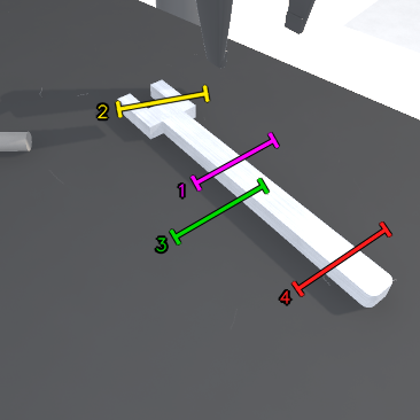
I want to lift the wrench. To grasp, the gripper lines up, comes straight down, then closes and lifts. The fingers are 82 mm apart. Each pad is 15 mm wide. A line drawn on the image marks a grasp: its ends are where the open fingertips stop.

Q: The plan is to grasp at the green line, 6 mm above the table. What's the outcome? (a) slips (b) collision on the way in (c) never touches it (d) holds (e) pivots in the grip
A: b
